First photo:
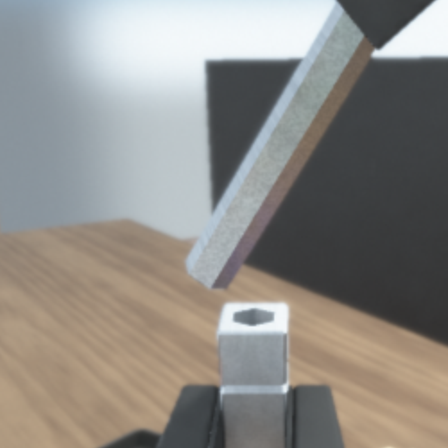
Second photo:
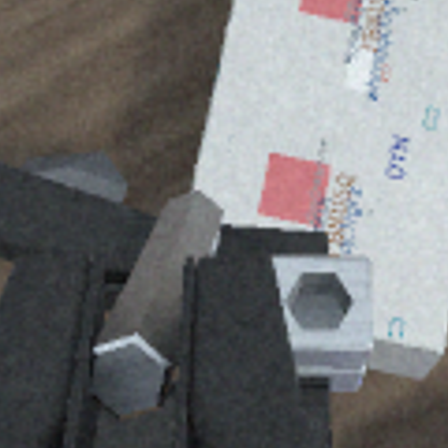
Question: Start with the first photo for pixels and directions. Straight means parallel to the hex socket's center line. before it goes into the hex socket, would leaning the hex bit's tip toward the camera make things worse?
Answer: no
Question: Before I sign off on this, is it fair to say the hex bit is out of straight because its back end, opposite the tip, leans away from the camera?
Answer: No
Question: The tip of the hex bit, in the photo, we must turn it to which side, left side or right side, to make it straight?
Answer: right
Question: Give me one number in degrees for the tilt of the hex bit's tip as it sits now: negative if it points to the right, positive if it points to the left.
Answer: +31°
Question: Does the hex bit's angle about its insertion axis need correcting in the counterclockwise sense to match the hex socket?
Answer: No.
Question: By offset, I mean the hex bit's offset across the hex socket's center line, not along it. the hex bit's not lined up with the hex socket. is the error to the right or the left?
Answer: to the left
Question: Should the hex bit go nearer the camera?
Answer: No
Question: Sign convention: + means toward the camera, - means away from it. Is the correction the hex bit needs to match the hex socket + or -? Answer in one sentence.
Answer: The correction is -.
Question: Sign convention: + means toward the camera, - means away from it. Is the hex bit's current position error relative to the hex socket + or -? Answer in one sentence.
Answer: The error is +.
